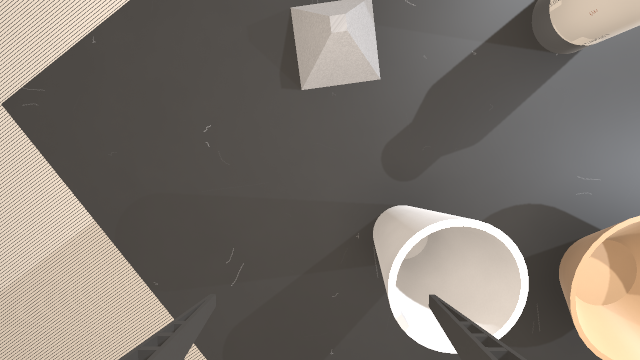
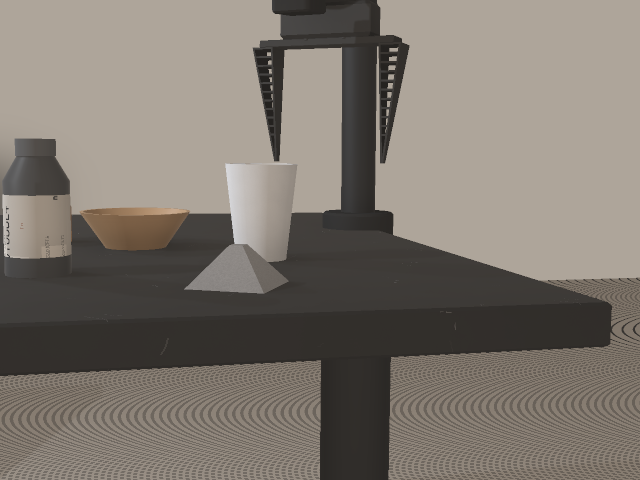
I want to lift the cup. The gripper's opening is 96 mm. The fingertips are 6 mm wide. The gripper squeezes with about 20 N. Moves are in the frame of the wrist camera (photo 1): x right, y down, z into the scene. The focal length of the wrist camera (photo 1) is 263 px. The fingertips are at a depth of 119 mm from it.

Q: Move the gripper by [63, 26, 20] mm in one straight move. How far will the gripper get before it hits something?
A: About 33 mm

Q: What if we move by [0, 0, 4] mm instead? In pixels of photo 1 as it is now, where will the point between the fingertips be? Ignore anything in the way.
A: [322, 296]

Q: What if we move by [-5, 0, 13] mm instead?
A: [311, 287]

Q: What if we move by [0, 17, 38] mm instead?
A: [321, 299]

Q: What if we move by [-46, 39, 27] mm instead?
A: [238, 349]
